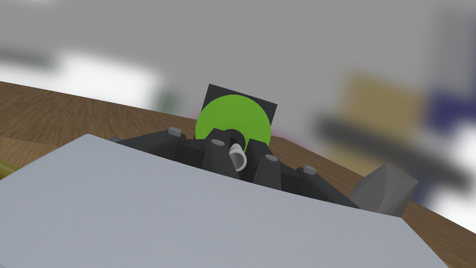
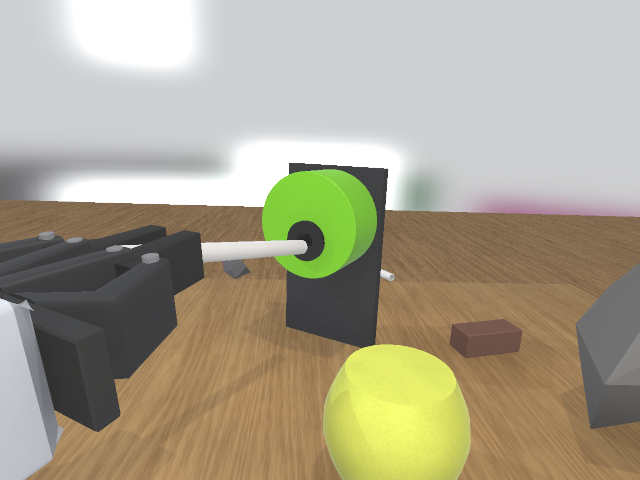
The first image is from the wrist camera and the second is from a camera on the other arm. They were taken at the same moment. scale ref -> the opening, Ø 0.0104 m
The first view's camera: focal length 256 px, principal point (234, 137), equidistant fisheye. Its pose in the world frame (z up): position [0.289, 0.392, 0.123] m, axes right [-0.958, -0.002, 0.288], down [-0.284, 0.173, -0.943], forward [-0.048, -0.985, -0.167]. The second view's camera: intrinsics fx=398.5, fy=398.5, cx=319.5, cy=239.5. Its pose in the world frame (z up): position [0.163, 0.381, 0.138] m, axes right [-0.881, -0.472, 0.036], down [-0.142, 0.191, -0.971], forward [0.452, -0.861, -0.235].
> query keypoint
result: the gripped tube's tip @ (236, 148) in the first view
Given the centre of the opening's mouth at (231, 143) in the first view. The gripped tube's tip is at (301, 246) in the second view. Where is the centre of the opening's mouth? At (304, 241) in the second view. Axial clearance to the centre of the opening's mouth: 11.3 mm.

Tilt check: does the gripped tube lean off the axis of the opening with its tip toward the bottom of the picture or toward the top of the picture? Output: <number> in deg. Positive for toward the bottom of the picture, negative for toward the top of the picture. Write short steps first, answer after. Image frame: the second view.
Tip at (301, 246)
50 mm back along its center line: (242, 250)
If it were straight, that would be at (246, 269)
The difference has a component of 18.7 px toward the top of the picture
At about 2.15 px/mm, that's 18.7 / 2.15 = 8.7 mm
Its tail end leans asin(8.7 / 50) = 10° that way, so its tip points toward the bottom of the picture
Final answer: 10
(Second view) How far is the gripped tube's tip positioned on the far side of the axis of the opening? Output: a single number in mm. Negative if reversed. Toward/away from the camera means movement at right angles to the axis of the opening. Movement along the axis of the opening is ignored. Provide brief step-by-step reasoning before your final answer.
Tip at (301, 246), opening at (304, 241)
Gap along the axis ≈ 11.3 mm
Pushed straight in, it lands at (311, 243)
Its miss has a component of 5.4 px nearer to the camera
Scale that way ≈ 1.41 px/mm
Offset = 5.4 / 1.41 = 3.8 mm
Final answer: -3.8
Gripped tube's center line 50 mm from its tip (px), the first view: (236, 151)
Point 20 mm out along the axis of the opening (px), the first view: (230, 148)
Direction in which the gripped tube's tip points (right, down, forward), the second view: [0.51, -0.02, 0.86]
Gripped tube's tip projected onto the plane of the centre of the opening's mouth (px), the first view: (236, 145)
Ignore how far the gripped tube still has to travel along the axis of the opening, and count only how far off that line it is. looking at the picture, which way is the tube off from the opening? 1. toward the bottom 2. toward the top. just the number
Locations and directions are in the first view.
1
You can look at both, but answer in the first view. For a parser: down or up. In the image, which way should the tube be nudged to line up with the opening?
up
